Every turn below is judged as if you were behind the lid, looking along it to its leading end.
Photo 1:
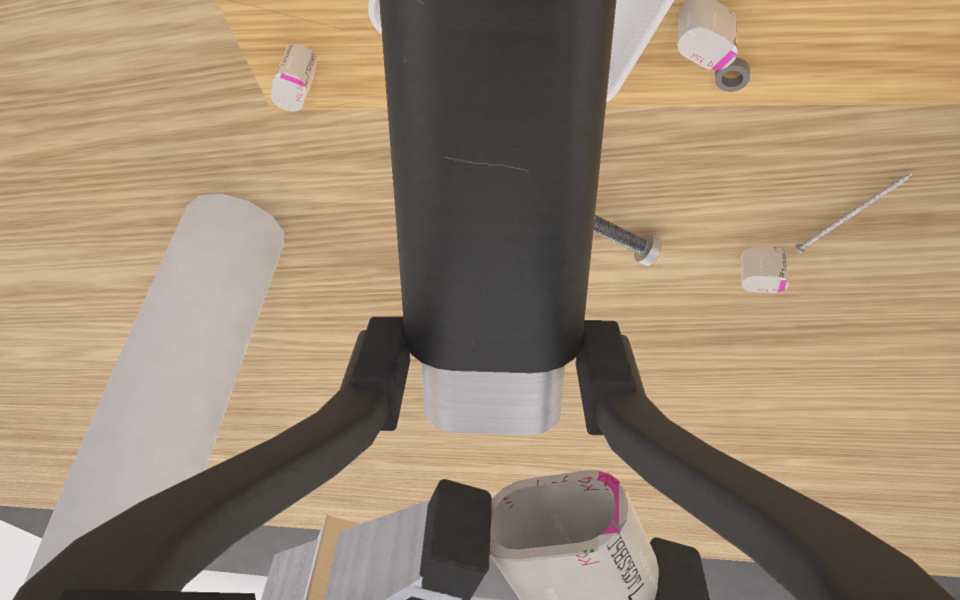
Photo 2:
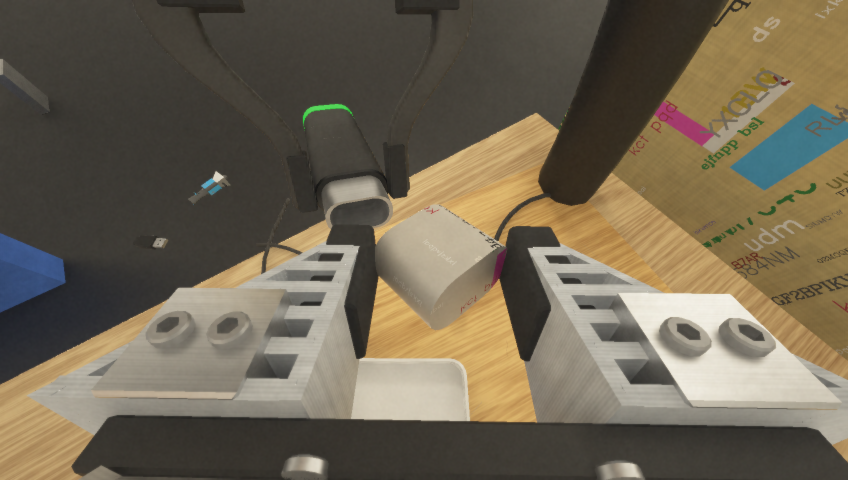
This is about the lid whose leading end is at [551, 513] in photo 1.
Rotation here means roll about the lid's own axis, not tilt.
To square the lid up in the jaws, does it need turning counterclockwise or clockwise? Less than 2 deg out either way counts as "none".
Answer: Clockwise

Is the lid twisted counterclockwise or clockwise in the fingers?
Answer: Counterclockwise
